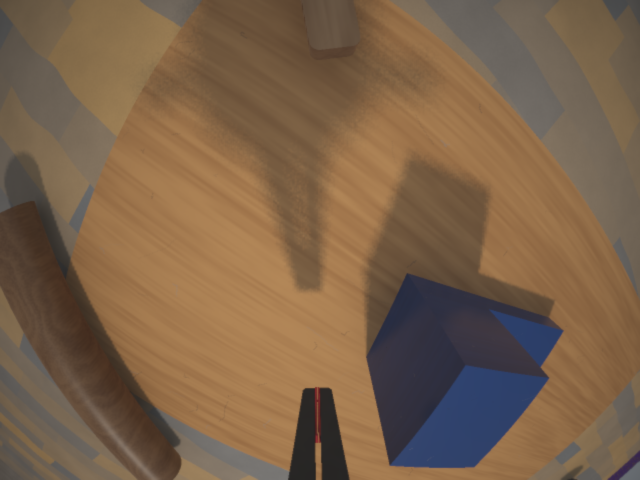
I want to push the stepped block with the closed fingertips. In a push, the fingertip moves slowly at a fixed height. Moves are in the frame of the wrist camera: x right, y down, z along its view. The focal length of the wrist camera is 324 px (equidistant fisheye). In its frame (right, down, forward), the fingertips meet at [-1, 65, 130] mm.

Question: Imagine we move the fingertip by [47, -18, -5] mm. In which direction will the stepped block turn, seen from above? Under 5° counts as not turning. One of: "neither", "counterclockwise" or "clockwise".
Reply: clockwise

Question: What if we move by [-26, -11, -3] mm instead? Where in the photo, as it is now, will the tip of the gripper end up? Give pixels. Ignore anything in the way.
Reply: [255, 368]

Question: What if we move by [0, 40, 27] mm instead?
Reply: [317, 432]
